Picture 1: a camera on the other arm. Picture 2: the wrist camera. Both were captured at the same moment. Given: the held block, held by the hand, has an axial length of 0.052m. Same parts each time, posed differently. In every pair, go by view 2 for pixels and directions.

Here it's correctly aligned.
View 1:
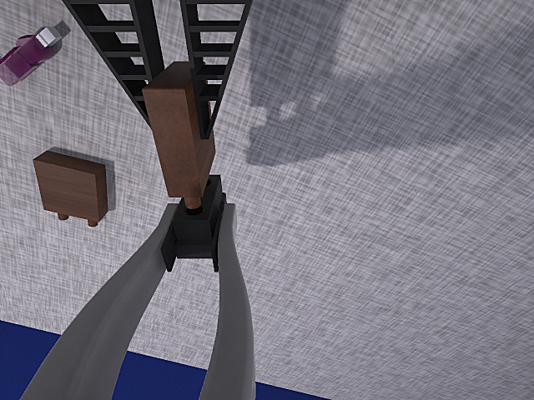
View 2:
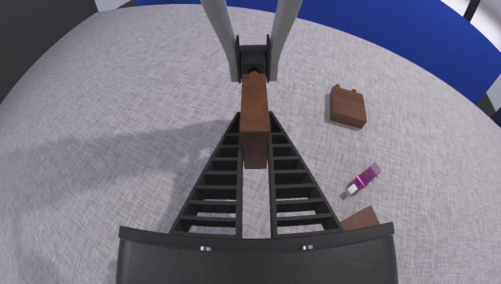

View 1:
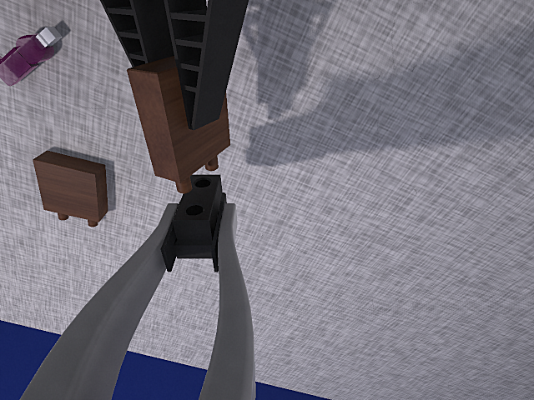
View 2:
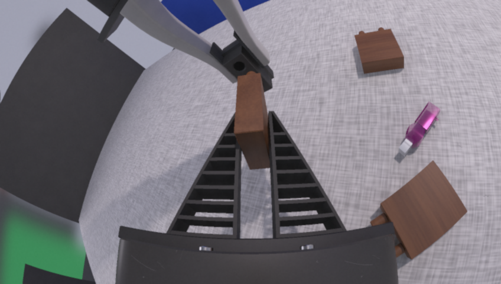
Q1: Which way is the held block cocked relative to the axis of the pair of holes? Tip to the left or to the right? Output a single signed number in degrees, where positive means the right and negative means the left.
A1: 0.0
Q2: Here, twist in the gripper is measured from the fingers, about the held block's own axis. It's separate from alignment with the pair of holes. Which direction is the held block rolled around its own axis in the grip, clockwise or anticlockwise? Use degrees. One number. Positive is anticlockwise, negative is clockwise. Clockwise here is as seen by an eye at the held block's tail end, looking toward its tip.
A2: 8.8
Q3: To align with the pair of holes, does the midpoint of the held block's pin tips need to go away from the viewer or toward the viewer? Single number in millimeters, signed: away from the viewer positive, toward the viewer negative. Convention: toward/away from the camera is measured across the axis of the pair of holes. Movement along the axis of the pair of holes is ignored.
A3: -4.6
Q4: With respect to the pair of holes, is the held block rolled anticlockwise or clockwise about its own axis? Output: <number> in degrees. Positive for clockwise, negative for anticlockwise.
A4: 25.9
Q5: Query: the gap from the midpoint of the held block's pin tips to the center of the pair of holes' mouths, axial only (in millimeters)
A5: 5.4
